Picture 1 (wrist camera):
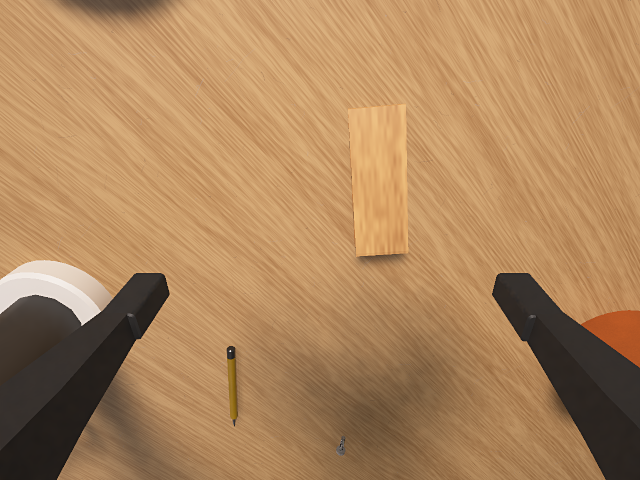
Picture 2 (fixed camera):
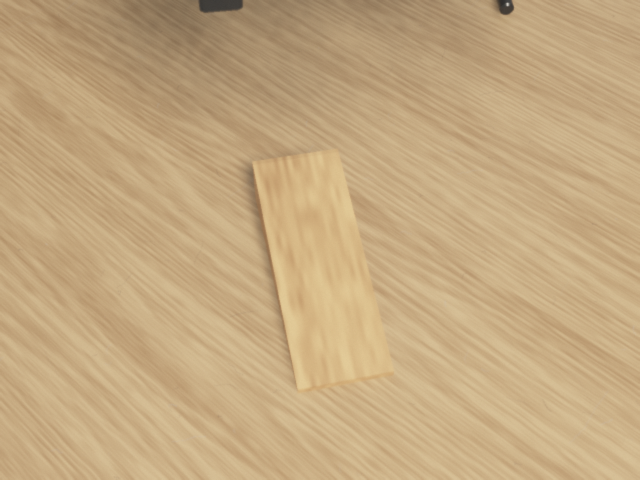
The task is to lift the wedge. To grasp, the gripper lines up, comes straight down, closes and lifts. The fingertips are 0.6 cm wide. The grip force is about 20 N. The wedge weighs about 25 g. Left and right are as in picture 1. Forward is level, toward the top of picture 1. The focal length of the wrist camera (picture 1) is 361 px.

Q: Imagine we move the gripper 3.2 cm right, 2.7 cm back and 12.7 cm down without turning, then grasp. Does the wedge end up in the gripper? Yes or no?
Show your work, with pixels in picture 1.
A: Open fingertips: (298, 207) and (456, 206)
Their height above the table: 1.1 cm
Way in: clear.
The fingers overlap it by 0.7 cm from their tips.
Width at the pads: 3.4 cm
Once gripped, the pads press on it head-on.
Weight: about 25 g
Center of mass: (378, 199), 0.5 cm horizontally from the middle of where it's gripped
The pads can hold that.
Answer: Yes

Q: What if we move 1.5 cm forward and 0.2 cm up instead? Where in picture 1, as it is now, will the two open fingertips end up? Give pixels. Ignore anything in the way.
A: (156, 247) and (507, 246)

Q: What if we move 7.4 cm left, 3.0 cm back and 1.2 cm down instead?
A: (12, 325) and (272, 326)

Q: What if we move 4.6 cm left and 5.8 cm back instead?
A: (84, 399) and (343, 402)

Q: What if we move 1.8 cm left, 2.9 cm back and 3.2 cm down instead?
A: (169, 294) and (407, 295)
